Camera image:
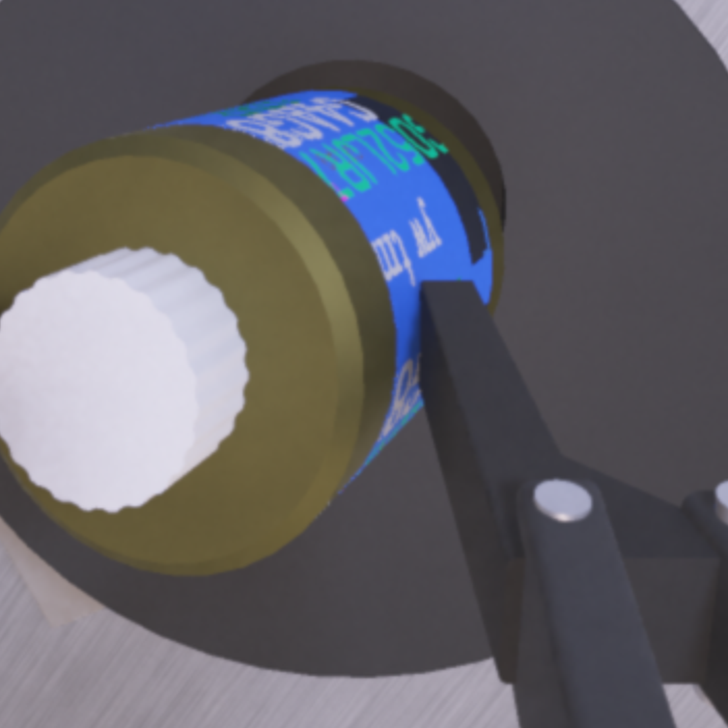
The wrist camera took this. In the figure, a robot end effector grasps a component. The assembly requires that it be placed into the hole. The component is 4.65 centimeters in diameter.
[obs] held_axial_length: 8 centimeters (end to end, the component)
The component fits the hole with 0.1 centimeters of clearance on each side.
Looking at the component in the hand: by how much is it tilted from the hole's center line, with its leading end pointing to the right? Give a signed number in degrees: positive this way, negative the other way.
+18

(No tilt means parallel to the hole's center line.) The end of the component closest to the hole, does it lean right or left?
It leans right.

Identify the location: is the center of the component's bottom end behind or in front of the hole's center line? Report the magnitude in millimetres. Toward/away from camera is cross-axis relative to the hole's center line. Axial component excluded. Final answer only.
0 mm

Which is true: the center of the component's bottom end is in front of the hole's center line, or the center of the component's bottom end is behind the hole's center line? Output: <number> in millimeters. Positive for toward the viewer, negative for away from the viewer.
0

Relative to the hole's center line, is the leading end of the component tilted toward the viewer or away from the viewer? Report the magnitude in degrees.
12° away

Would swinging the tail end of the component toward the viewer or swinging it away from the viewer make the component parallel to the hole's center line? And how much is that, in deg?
12° away

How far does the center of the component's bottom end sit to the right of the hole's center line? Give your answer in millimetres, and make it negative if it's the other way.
0
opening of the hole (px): [351, 206]
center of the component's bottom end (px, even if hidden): [351, 241]
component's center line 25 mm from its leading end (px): [291, 275]
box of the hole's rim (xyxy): [200, 60, 505, 346]
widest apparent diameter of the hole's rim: 307 px
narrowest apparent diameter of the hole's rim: 284 px
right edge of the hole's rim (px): [506, 209]
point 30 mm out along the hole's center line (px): [350, 287]
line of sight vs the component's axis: 21°
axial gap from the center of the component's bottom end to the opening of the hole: 15 mm
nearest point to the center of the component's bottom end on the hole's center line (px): [351, 243]
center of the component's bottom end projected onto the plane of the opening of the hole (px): [351, 204]
